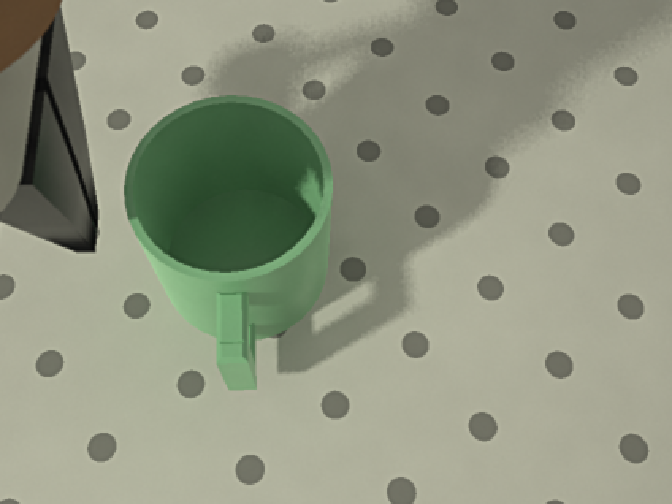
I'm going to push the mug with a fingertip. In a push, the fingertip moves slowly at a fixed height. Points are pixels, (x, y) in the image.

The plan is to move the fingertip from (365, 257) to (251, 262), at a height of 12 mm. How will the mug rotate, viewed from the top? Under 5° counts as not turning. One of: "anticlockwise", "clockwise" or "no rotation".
no rotation
